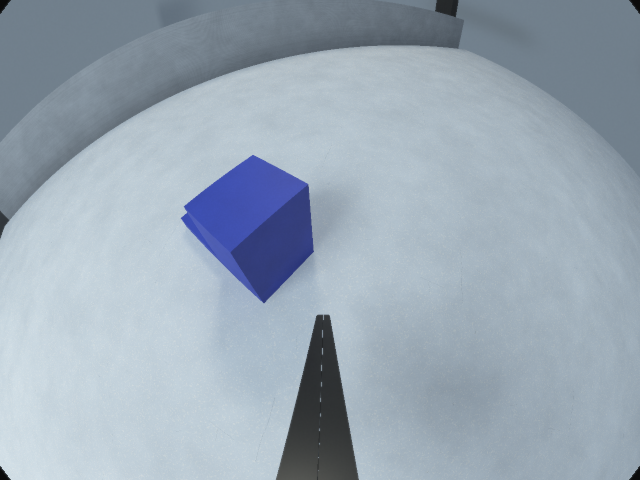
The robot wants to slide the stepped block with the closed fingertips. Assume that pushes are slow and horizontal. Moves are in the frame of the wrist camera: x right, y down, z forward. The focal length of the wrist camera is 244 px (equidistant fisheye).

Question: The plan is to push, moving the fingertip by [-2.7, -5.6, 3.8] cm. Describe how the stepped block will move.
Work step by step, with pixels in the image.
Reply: The push goes from [323, 317] to [279, 210].
In the image, it goes mostly up.
The center of mass is at [248, 229]. Projected to the push's height, it's at [245, 220].
The push's line passes right of the center of mass.
Pushing up, right of the center of mass, turns it counterclockwise.
Answer: It slides, and turns counterclockwise by about 20° (seen from above).

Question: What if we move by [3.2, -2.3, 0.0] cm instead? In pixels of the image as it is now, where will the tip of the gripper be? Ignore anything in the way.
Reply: [389, 270]

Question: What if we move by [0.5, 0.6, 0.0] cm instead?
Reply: [334, 329]
